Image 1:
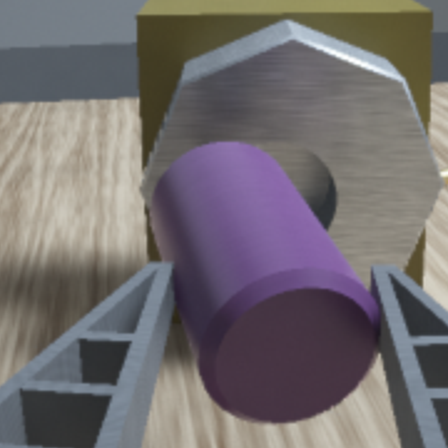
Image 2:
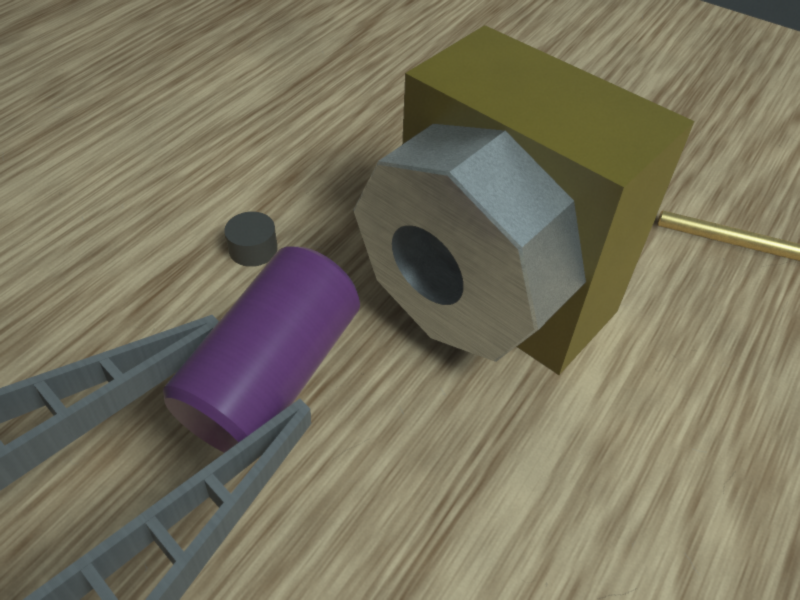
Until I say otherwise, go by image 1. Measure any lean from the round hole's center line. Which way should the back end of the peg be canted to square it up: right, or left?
It should be canted left.
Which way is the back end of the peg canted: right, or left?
It's canted right.
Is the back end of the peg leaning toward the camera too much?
No
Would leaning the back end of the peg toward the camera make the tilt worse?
No
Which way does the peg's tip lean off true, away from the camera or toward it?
Toward
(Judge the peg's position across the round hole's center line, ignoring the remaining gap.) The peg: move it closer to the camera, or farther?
Farther
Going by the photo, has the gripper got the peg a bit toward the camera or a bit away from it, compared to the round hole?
A bit toward the camera, 11.6 mm.
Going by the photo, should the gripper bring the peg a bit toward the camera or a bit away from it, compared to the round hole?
A bit away from the camera, 11.6 mm.
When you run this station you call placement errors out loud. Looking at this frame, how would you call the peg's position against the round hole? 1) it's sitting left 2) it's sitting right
1
